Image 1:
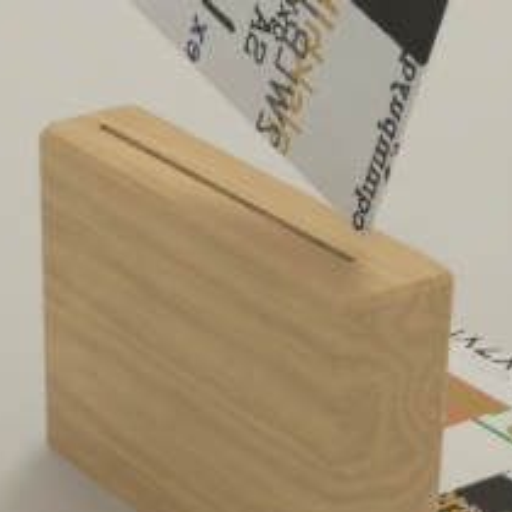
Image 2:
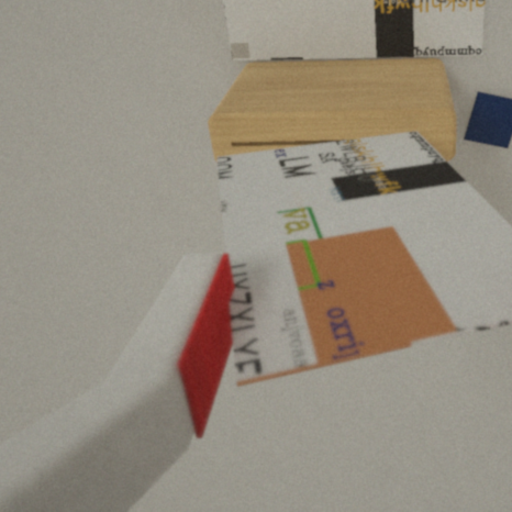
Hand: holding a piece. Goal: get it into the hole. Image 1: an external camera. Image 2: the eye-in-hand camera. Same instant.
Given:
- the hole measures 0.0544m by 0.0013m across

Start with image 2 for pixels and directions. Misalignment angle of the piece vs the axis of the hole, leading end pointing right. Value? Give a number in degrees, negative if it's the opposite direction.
-15
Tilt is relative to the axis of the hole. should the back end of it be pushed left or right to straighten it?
left
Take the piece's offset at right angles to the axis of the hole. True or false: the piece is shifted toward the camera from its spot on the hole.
True
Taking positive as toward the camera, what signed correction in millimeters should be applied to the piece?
-3.3 mm
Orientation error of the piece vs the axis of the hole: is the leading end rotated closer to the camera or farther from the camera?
Farther
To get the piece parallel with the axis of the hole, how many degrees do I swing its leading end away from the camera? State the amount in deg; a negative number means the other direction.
-9
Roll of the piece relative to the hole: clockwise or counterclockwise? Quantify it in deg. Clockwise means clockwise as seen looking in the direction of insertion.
0 deg
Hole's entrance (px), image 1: (218, 188)
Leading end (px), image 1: (240, 111)
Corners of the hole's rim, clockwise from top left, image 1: (101, 129), (109, 127), (351, 256), (343, 259)
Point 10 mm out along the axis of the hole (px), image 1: (219, 112)
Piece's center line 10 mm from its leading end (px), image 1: (260, 42)
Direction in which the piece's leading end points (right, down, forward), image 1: [-0.16, 0.71, 0.68]
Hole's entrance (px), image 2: (327, 142)
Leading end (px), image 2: (321, 144)
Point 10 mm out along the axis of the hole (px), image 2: (323, 157)
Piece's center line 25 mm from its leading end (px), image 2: (340, 180)
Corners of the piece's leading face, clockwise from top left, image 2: (222, 155), (411, 131), (411, 134), (222, 159)
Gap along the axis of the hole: 9.2 mm
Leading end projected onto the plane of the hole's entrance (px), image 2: (324, 130)
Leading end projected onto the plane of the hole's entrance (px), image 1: (239, 181)
